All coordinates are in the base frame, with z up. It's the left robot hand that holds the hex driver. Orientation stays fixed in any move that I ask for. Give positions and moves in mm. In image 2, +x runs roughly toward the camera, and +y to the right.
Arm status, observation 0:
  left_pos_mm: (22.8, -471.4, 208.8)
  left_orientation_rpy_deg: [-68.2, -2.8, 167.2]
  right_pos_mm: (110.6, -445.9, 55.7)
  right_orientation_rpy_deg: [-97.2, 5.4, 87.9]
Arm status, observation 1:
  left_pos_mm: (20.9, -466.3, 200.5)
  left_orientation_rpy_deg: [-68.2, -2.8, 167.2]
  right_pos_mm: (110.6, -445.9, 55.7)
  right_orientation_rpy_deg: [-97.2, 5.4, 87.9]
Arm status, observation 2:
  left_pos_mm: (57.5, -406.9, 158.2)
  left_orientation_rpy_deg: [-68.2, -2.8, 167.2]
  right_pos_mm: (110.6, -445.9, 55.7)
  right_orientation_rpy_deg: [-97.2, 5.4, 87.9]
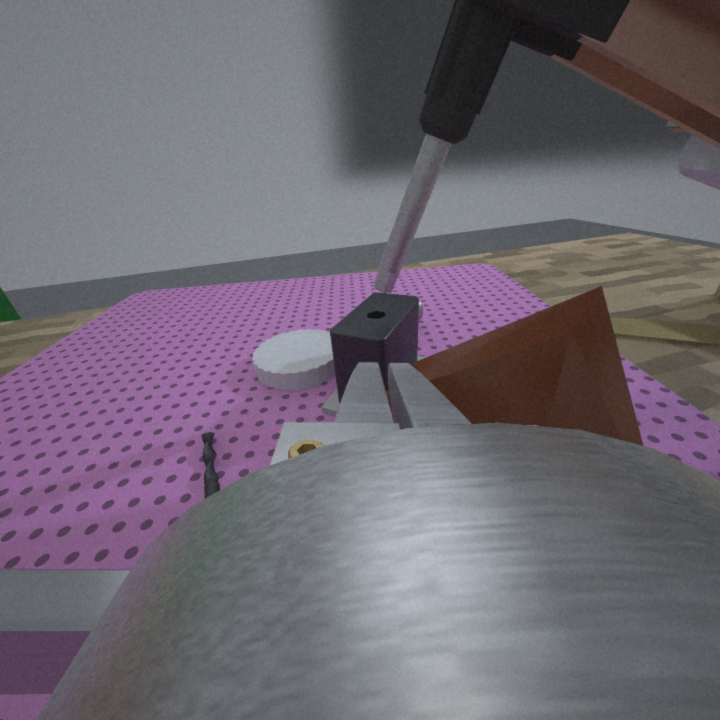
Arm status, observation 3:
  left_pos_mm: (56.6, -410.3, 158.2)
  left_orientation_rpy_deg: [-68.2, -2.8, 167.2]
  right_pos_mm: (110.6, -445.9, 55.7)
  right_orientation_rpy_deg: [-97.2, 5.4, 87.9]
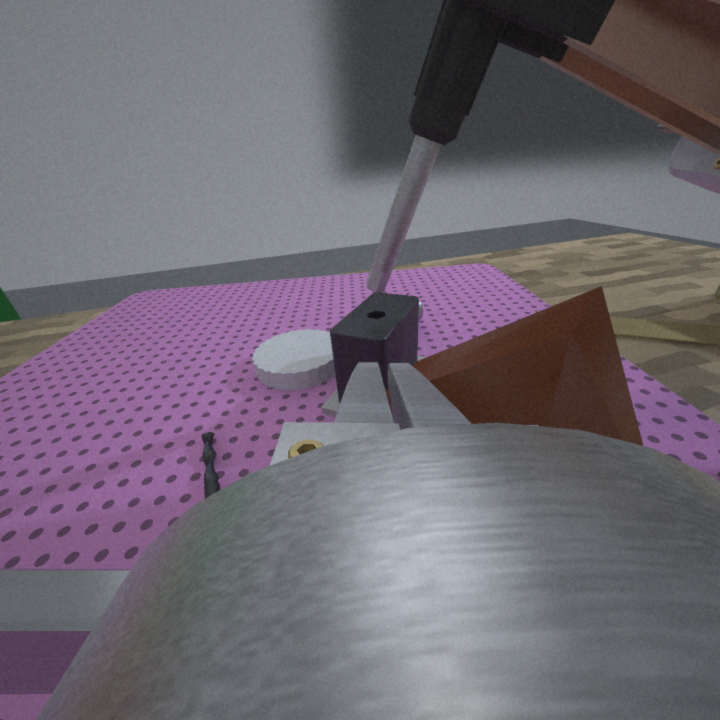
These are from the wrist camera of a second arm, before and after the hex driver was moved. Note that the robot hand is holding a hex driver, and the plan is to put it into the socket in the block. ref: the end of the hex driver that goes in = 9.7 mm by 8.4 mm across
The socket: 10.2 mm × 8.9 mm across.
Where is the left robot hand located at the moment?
(56.6, -410.3, 158.2)
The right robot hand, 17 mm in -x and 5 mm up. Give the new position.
(93.6, -445.9, 60.7)
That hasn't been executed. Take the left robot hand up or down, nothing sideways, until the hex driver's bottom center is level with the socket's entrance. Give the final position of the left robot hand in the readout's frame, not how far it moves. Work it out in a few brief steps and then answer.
Now at (56.6, -410.3, 158.2)
Move by (0.0, 0.0, -13.3)
x: 56.6 + 0.0 = 56.6
y: -410.3 + 0.0 = -410.3
z: 158.2 - 13.3 = 144.9
Final answer: (56.6, -410.3, 144.9)
